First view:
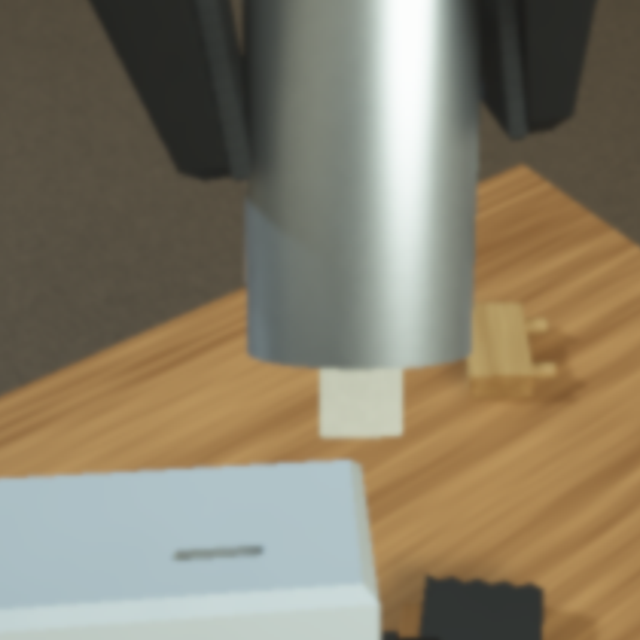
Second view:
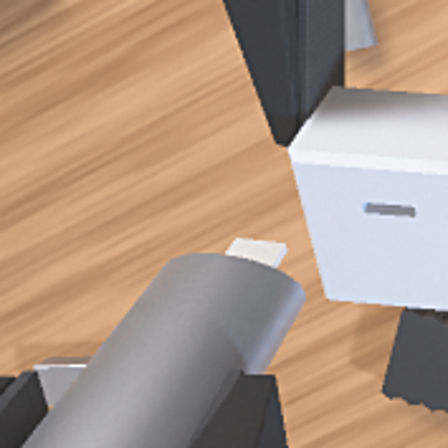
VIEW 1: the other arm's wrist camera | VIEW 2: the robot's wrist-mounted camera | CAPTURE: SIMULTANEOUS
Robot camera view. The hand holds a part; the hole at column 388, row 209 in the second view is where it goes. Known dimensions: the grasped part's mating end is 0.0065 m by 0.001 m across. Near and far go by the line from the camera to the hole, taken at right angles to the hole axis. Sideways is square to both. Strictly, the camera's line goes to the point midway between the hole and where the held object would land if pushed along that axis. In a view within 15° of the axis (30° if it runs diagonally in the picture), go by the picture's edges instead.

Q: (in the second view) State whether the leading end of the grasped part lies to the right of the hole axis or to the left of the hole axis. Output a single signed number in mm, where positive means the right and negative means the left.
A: -11.7
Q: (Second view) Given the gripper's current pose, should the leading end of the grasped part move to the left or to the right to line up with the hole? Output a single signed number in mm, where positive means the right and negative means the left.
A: 11.7
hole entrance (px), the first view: (218, 552)
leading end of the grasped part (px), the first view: (360, 434)
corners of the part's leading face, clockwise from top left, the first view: (319, 433), (400, 431), (401, 436), (319, 437)
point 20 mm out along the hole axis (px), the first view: (204, 318)
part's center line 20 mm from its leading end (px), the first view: (362, 182)
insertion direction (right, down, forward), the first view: [0.00, 0.97, 0.23]
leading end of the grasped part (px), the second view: (262, 243)
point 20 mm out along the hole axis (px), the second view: (331, 327)
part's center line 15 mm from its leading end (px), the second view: (196, 341)
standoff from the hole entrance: 10.8 mm
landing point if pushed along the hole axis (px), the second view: (298, 186)
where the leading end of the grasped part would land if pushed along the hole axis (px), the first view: (363, 559)
